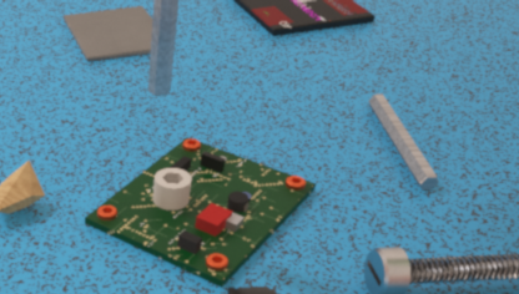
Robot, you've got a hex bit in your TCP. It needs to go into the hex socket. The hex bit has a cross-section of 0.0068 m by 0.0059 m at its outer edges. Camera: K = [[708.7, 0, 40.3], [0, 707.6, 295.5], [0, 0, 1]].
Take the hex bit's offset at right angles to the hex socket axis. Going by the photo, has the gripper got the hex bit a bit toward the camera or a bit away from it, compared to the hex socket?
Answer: A bit toward the camera, 10.8 mm.

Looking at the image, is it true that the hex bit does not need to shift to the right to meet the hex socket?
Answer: No

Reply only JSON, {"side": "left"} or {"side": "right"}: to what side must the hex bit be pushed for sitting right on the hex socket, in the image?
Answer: {"side": "right"}
